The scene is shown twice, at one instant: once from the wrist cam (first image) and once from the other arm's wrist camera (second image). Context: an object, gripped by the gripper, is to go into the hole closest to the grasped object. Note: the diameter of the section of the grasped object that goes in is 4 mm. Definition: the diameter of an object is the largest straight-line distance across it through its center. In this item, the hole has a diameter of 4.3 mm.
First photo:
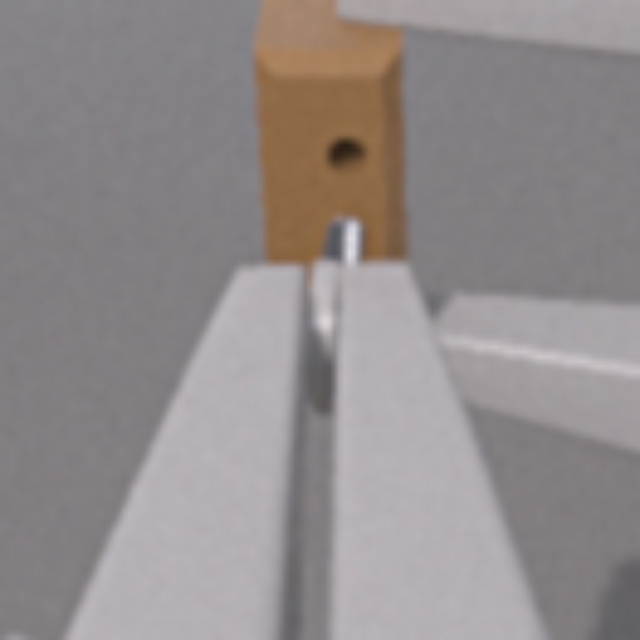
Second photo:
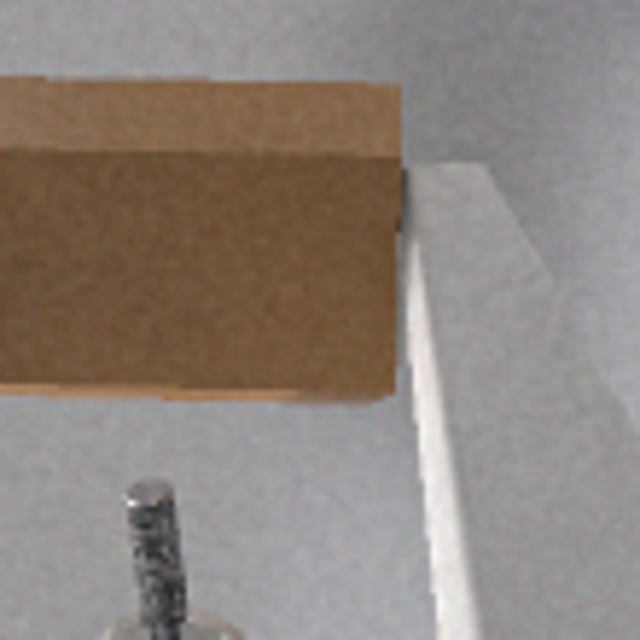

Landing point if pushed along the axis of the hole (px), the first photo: [348, 192]
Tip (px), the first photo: [346, 234]
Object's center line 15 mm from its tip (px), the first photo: [333, 314]
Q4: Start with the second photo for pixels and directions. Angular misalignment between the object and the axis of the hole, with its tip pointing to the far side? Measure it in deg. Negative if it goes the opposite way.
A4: -3
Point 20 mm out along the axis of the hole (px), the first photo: [342, 237]
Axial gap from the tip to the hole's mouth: 10.3 mm
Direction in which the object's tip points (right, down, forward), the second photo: [-0.09, -0.90, -0.43]
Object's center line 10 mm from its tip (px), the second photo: [163, 593]
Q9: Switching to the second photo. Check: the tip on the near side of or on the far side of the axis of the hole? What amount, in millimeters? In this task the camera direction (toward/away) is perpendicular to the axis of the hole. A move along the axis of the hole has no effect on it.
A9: Near side, 0.6 mm
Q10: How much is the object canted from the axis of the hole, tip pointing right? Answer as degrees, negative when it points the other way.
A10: -5
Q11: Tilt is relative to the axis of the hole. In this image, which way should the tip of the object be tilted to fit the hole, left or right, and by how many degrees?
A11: Right, 5 degrees
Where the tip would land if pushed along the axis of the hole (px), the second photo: [146, 376]
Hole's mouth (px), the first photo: [346, 156]
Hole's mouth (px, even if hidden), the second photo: [94, 375]
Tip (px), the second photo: [149, 491]
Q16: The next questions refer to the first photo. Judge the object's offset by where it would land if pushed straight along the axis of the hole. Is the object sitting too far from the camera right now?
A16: Yes
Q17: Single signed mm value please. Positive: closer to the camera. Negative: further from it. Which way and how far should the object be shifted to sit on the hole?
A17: 4.1
